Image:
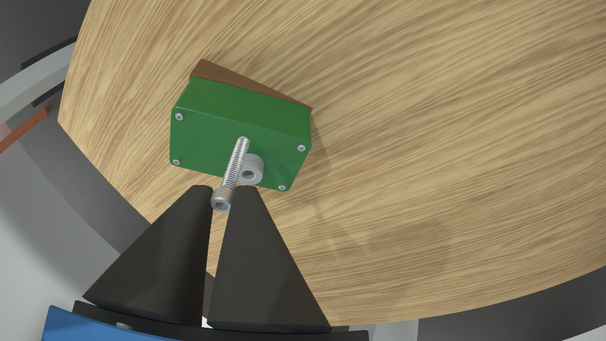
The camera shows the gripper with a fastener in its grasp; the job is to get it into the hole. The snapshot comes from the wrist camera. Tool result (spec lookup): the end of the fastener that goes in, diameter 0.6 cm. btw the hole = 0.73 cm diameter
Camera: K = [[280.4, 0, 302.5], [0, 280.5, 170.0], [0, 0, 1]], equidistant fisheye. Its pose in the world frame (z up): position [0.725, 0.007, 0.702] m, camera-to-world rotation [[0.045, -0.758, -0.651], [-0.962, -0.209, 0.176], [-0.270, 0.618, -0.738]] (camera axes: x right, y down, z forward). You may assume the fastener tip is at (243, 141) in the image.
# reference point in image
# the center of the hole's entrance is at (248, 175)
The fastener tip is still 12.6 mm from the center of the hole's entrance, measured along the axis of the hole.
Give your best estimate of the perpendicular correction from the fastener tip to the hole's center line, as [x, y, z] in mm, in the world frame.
[-36.6, 3.7, -2.5]

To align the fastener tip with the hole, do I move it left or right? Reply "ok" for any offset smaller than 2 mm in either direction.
Right

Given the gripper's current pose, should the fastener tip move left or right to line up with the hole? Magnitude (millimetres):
Right, 6 mm

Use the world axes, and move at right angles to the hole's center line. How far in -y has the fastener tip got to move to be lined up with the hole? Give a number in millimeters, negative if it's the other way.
-4

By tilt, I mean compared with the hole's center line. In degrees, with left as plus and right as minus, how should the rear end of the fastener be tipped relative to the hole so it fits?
-5°

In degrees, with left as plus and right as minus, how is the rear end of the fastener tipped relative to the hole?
+5°

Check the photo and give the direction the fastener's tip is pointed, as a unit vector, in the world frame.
[0.06, 0.20, -0.98]

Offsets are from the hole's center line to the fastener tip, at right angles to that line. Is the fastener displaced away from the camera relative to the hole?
No

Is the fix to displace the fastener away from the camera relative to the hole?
Yes

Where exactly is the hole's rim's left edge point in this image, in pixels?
(242, 174)

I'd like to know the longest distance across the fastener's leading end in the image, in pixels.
13 px

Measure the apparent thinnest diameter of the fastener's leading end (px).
9 px

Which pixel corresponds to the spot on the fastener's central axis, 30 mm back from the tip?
(226, 190)

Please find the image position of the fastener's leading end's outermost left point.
(237, 139)

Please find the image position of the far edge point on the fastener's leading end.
(242, 146)

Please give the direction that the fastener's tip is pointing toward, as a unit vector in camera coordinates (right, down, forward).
[0.07, -0.70, 0.71]

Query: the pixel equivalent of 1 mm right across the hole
1.7

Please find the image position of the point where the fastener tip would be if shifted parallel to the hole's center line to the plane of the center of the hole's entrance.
(247, 124)

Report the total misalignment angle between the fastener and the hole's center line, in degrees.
5°
